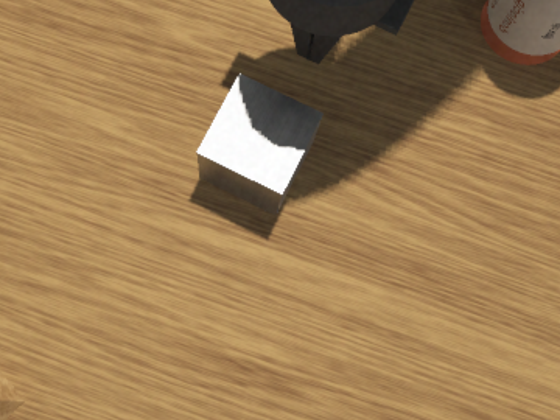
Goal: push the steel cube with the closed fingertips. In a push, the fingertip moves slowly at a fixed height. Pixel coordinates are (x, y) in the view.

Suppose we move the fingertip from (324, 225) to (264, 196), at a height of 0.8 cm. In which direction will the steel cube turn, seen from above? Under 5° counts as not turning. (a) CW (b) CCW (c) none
a
